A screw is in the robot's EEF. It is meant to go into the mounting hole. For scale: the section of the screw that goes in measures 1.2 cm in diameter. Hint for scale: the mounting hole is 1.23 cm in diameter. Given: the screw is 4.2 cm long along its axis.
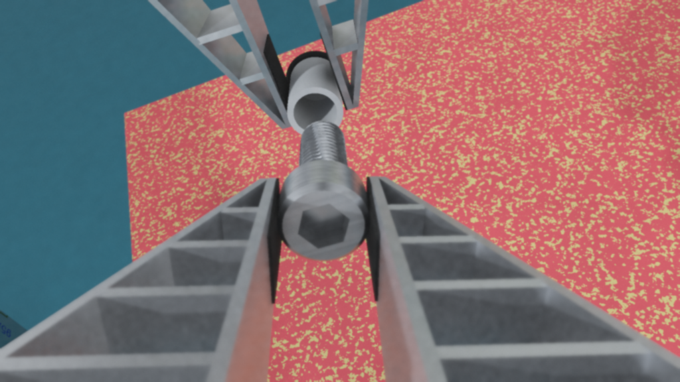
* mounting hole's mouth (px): (315, 113)
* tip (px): (322, 140)
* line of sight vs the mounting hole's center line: 26.2°
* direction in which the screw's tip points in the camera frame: [-0.03, -0.48, 0.88]
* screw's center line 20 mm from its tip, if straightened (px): (323, 182)
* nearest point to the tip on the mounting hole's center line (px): (315, 134)
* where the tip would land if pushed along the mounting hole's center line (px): (322, 119)
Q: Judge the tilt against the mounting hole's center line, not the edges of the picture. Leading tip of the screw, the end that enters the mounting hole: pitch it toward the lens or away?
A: Toward the lens
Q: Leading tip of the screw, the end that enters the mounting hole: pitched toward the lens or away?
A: Away
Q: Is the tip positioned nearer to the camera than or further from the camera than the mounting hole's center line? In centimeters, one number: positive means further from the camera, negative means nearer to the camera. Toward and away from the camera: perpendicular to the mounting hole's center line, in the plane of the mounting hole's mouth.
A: 0.20
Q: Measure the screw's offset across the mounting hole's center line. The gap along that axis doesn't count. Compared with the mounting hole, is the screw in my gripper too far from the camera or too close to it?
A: It's too far from the camera.
